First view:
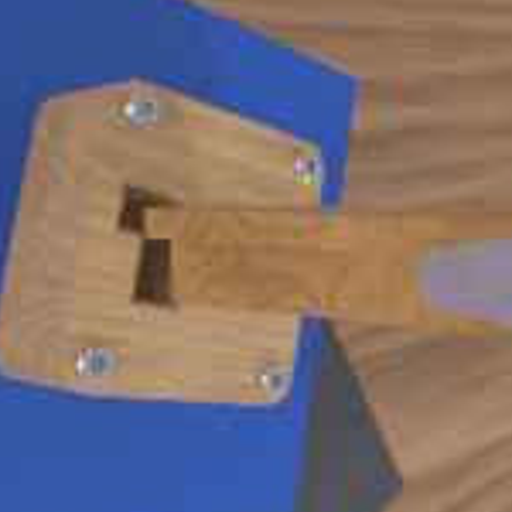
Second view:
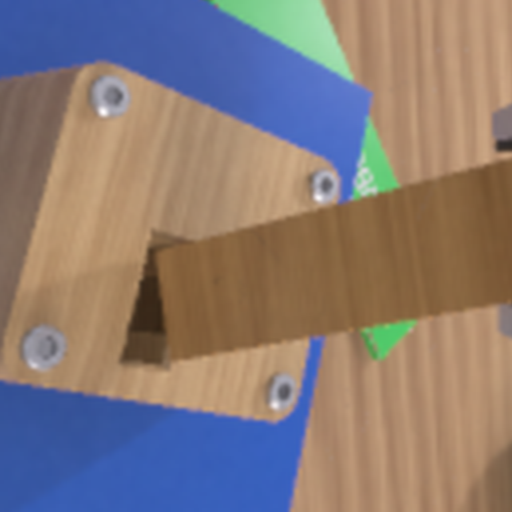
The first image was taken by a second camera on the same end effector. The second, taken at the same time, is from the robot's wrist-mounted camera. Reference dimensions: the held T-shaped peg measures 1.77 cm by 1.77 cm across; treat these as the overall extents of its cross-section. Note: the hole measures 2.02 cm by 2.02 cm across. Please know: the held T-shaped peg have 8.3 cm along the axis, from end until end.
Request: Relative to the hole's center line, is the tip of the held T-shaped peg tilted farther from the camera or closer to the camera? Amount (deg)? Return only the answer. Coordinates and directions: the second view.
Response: Closer, 2 deg
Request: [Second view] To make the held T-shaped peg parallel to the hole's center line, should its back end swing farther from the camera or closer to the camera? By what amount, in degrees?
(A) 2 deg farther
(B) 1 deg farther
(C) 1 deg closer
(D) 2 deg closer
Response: D
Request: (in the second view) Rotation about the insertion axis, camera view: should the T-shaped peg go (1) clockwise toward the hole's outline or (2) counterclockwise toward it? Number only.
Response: 1
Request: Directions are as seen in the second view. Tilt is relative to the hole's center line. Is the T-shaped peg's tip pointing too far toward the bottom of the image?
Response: Yes
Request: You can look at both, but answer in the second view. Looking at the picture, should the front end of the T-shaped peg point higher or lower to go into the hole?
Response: higher
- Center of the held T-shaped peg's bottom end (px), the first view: x=184, y=252
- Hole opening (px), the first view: x=168, y=250
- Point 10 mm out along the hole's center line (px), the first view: x=199, y=251
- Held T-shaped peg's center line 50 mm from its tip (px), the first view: x=407, y=267
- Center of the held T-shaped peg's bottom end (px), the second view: x=205, y=302
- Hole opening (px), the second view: x=191, y=308
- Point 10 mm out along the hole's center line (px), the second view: x=229, y=311
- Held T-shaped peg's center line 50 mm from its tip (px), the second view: x=442, y=251
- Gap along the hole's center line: 3.4 mm
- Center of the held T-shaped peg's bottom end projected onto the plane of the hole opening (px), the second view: x=192, y=301
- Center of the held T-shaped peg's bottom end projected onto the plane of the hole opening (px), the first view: x=174, y=252
